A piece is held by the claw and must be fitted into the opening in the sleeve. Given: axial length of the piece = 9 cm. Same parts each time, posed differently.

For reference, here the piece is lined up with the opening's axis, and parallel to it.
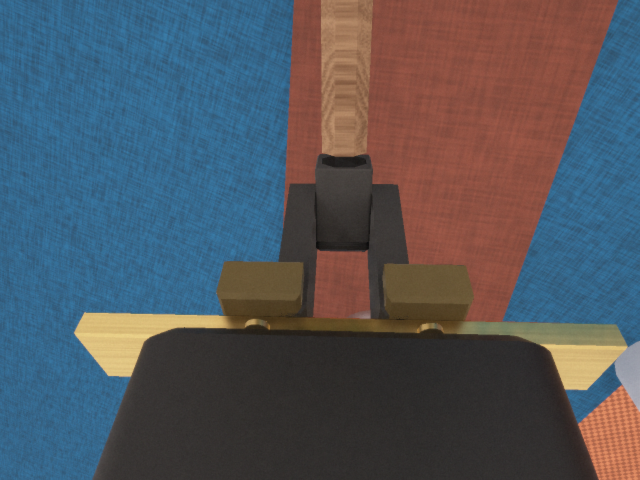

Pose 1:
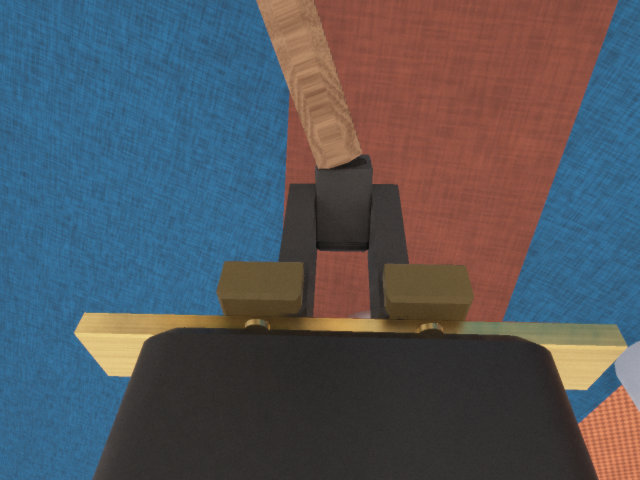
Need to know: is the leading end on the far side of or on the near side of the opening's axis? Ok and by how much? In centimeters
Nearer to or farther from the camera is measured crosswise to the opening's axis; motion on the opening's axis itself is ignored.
near side, 0.57 cm

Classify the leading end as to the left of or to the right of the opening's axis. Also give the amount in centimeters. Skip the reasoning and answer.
left, 0.10 cm

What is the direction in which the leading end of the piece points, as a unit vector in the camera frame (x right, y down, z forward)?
[0.34, 0.86, 0.39]

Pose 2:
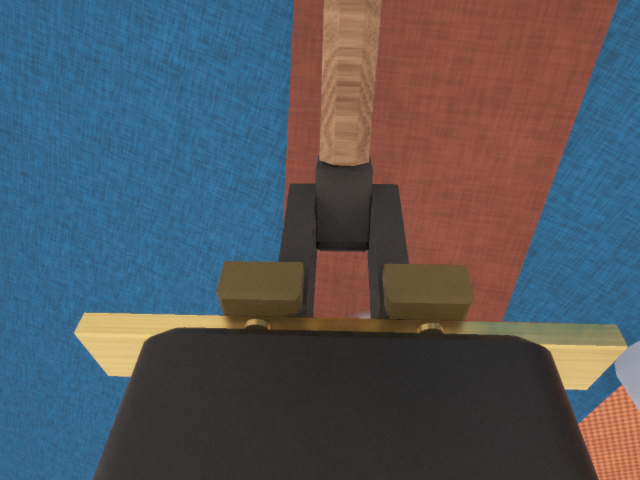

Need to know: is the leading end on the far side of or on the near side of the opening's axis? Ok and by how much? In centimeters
near side, 1.16 cm

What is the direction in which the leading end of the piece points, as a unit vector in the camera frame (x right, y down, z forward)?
[-0.03, 0.89, 0.45]
